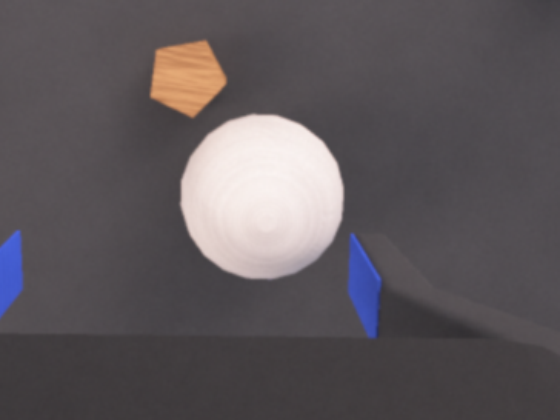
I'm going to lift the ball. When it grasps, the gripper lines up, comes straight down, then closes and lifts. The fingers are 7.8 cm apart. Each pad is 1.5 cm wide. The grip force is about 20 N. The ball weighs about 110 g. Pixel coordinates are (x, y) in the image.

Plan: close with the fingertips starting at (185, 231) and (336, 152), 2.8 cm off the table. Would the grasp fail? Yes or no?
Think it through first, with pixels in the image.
Way in: clear.
The fingers overlap it by 4.3 cm from their tips.
Width at the pads: 7.1 cm
Once gripped, the pads press on it head-on.
Weight: about 110 g
Center of mass: (261, 194), 0.1 cm horizontally from the middle of where it's gripped
The pads can hold that.
Answer: No
